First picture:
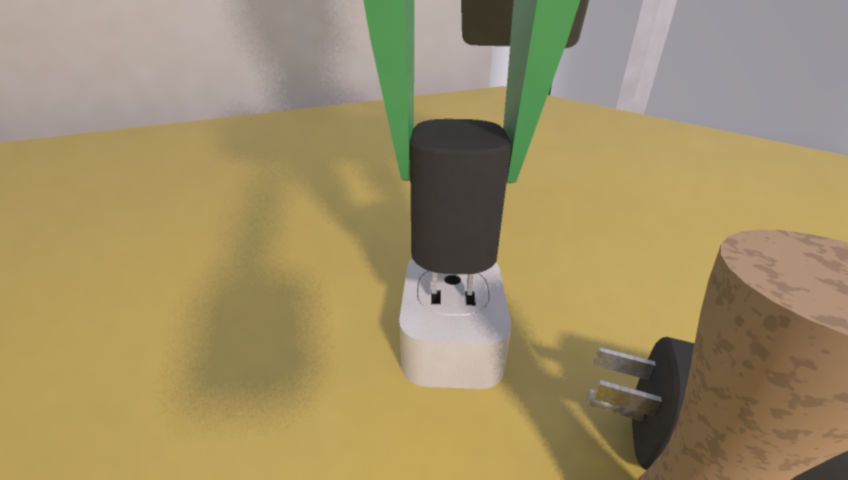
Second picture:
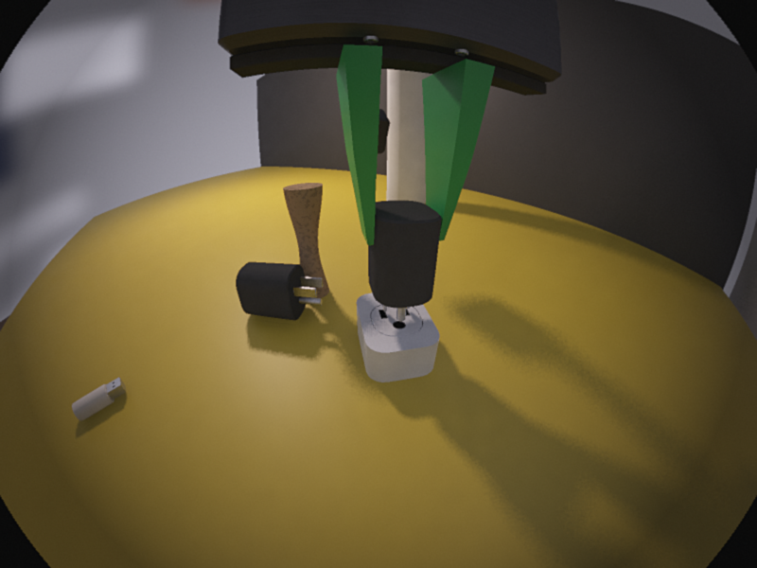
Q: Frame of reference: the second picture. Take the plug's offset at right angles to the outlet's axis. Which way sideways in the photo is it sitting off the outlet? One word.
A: right
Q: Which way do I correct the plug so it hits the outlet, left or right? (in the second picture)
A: left
